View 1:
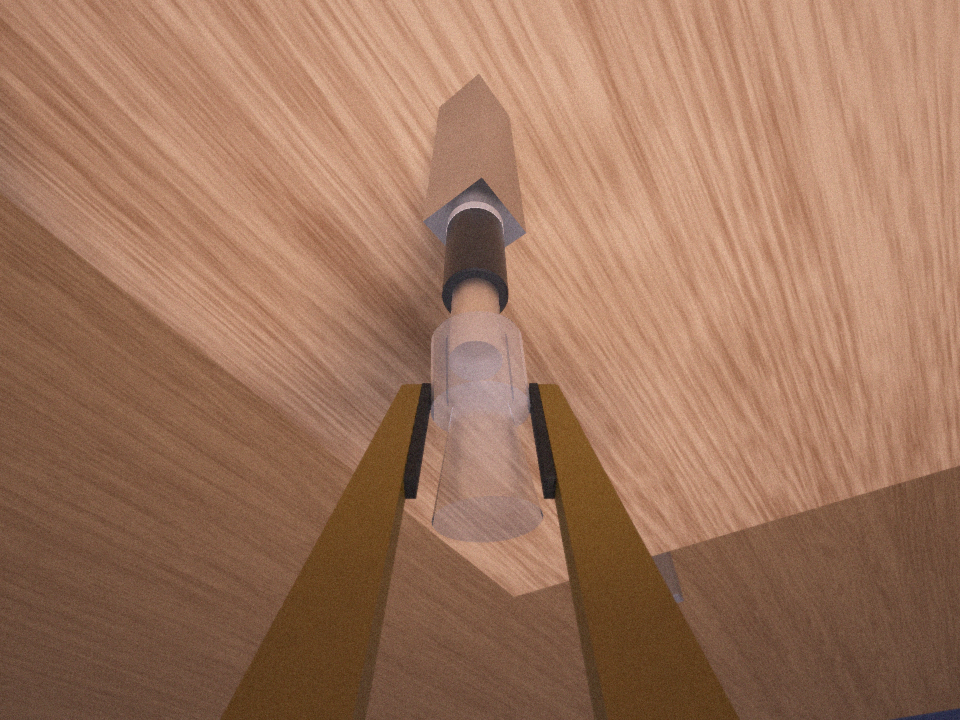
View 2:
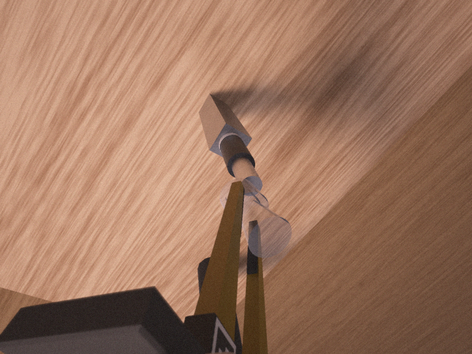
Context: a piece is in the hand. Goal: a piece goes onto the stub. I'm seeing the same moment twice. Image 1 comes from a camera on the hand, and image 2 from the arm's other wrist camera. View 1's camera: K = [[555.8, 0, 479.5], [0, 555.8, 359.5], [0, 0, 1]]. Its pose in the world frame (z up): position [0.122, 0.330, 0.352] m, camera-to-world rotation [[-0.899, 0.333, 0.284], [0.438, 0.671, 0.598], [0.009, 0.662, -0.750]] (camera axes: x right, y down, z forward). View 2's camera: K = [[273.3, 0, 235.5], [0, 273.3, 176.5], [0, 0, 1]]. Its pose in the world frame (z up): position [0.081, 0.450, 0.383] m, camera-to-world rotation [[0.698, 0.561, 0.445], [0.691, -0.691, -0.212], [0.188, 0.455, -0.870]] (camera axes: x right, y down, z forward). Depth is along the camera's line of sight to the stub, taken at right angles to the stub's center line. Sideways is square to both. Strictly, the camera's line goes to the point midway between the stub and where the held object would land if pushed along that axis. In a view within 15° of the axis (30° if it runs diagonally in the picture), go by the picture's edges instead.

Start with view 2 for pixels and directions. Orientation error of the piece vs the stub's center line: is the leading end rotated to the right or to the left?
left

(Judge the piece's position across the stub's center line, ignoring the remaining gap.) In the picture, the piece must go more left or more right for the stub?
More right

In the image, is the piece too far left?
Yes

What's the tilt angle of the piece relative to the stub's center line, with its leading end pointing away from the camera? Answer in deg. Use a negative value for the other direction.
+2
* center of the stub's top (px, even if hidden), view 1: (475, 361)
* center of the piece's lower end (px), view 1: (476, 342)
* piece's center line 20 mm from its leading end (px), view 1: (480, 409)
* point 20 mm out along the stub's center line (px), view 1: (475, 417)
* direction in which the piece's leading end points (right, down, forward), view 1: [-0.05, -0.77, 0.64]
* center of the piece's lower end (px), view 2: (237, 195)
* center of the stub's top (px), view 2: (251, 186)
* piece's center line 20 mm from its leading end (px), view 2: (249, 210)
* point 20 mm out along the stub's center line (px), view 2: (260, 203)
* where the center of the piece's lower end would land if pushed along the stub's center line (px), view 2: (236, 191)
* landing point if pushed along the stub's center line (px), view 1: (476, 332)
